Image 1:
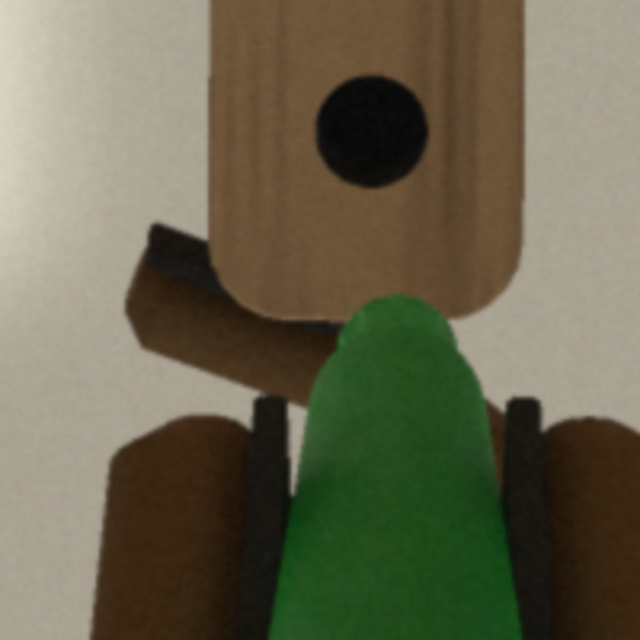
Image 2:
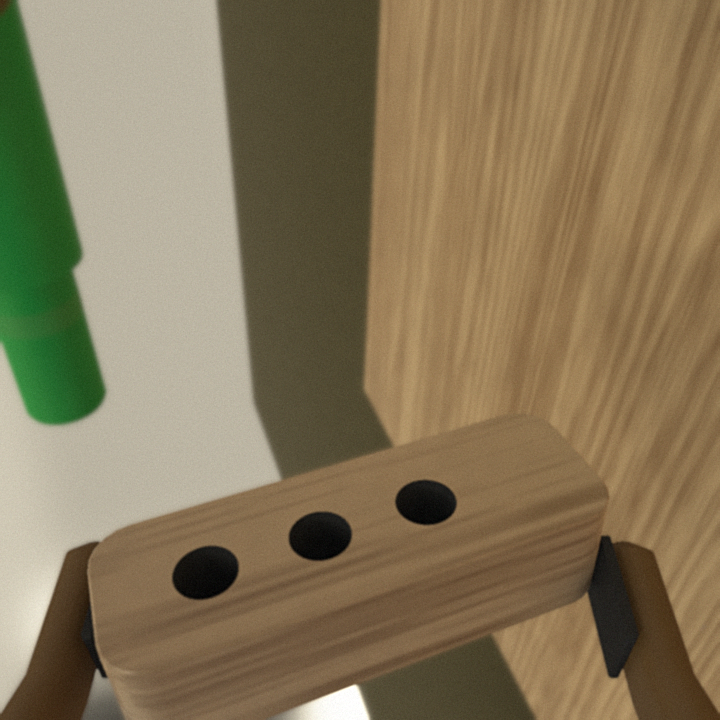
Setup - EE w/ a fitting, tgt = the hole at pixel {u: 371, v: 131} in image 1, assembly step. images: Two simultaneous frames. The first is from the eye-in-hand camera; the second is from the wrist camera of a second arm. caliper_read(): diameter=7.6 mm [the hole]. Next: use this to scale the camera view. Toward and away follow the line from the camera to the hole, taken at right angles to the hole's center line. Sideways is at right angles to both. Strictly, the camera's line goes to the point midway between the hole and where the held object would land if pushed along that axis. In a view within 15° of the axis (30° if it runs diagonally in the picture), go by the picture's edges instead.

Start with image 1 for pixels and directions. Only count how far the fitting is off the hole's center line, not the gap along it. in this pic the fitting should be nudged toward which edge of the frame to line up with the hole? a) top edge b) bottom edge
a
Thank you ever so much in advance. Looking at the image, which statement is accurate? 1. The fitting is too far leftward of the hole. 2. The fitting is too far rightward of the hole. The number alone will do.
2
